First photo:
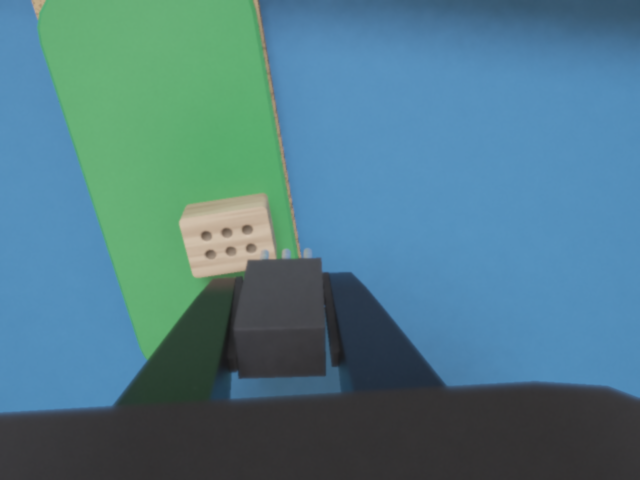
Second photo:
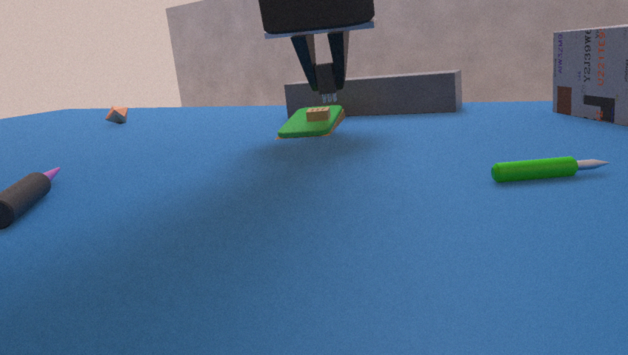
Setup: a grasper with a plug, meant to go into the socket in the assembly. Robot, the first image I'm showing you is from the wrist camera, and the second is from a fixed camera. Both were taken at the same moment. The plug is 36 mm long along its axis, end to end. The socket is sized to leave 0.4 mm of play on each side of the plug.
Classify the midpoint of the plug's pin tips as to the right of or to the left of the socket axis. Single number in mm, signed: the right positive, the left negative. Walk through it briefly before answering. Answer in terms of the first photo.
Tip at (286, 262), socket at (228, 243)
Gap along the axis ≈ 7.5 mm
Pushed straight in, it lands at (286, 248)
Its miss has a component of 58.0 px to the right
Scale that way ≈ 4.04 px/mm
Offset = 58.0 / 4.04 = 14.4 mm
Answer: 14.4

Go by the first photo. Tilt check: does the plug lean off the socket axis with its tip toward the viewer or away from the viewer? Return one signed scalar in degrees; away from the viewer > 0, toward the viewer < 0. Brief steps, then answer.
If it were straight, the plug would be seen about 26° from end-on
It's seen about 27° from end-on
Its rear end leans 27 - 26 = 1° away from the viewer, so its tip points toward the viewer
Answer: -1

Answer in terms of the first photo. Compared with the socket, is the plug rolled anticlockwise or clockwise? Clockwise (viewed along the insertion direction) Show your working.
Across its tip, its midline runs from (262, 262) to (311, 261)
Matched to the socket, that would run from (263, 265) to (310, 258)
So it's rolled about 7° clockwise
Answer: clockwise

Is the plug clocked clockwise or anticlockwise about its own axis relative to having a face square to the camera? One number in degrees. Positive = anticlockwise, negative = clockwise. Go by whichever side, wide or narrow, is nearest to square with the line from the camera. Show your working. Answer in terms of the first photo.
Across its tip, its midline runs from (262, 262) to (311, 261)
Square to the camera, that would run from (262, 260) to (311, 263)
So it's rolled about 6° anticlockwise
Answer: 6

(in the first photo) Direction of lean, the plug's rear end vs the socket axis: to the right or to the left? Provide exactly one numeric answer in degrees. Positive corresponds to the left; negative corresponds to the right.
2
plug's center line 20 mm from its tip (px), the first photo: (283, 306)
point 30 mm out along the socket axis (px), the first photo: (216, 305)
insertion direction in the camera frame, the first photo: [-0.06, -0.41, 0.91]
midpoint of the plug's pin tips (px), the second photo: (330, 101)
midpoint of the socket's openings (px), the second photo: (317, 109)
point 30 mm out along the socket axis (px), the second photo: (314, 78)
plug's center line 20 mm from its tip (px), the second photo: (326, 81)
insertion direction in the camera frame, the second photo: [0.12, 0.94, 0.33]
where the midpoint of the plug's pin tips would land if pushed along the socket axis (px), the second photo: (331, 109)
